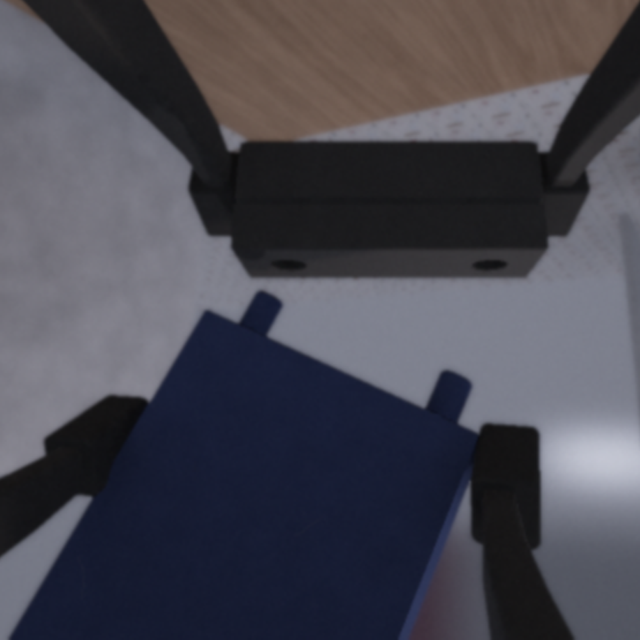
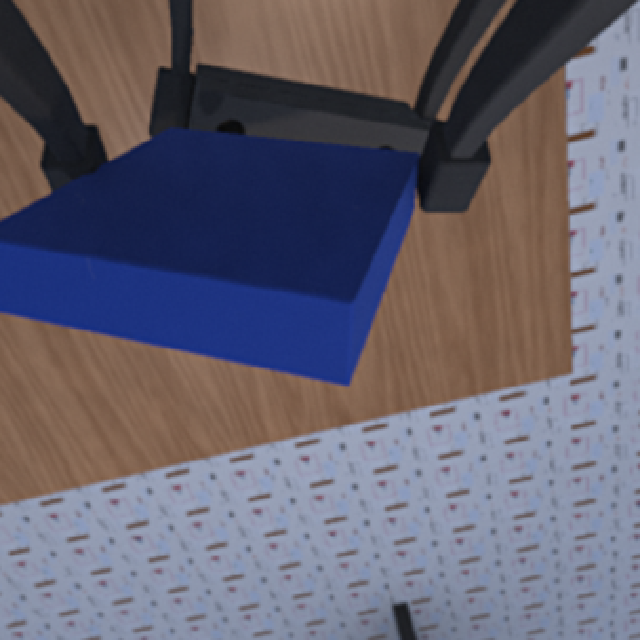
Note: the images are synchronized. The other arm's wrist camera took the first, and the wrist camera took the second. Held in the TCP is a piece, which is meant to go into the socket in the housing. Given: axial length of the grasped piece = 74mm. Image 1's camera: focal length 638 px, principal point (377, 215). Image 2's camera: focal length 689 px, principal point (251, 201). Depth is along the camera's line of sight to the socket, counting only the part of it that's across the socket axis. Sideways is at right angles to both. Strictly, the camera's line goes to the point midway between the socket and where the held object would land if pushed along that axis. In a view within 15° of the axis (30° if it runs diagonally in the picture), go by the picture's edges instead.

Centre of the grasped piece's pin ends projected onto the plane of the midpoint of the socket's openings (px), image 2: (289, 133)
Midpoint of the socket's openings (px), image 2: (309, 146)
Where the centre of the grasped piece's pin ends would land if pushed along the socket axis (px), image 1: (359, 261)
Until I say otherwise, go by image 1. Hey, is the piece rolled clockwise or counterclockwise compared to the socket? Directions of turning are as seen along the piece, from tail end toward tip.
Counterclockwise
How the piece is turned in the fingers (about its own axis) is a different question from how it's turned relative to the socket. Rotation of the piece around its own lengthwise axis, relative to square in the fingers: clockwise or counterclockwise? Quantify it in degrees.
1.0° clockwise
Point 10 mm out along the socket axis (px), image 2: (316, 162)
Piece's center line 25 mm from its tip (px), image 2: (263, 190)
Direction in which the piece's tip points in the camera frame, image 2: [0.34, -0.34, 0.88]
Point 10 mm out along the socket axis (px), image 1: (389, 314)
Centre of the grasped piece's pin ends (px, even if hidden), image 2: (298, 155)
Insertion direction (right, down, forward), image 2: [-0.09, -0.46, 0.88]
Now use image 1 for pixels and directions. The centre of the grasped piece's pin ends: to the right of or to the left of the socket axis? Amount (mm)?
5.8 mm left
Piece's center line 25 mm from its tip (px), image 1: (295, 461)
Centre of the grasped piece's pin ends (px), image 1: (358, 333)
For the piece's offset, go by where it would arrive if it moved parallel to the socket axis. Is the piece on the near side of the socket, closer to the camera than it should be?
Yes
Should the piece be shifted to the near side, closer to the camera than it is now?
No
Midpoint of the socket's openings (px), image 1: (388, 265)
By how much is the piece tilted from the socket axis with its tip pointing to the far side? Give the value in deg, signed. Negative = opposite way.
0.8
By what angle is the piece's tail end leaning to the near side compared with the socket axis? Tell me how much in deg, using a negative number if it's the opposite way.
0.8
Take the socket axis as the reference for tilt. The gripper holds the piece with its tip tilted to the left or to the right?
The tip is tilted to the right.
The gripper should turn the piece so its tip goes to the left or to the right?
So the tip goes to the left.
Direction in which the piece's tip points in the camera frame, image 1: [0.43, -0.83, 0.35]
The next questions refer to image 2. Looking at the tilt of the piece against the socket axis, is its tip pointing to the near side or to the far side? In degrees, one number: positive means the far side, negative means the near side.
15.9
